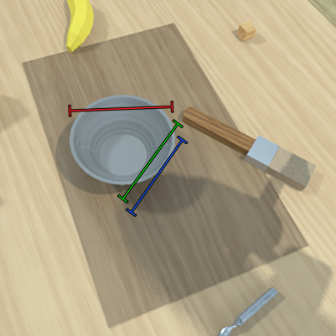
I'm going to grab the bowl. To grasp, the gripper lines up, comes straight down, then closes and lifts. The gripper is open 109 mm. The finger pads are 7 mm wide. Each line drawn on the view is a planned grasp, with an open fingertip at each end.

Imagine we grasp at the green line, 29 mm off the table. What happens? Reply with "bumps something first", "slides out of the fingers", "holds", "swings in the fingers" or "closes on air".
slides out of the fingers
